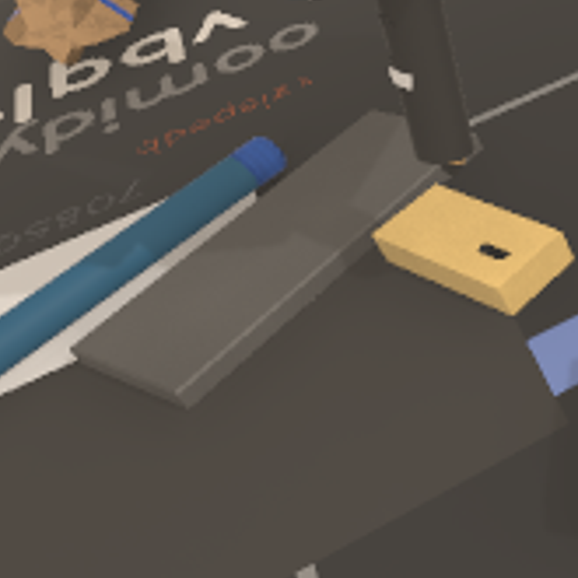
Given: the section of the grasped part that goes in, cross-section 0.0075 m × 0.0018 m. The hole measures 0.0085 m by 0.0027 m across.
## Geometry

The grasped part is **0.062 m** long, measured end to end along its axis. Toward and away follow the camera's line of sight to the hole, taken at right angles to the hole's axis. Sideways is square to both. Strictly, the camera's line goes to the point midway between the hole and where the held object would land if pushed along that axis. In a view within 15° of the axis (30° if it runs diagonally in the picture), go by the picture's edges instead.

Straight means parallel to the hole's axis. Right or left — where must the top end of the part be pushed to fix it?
It must be pushed to the left.
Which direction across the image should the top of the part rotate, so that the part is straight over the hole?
Left
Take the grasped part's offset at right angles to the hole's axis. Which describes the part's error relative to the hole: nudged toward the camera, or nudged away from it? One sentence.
It's nudged toward the camera.
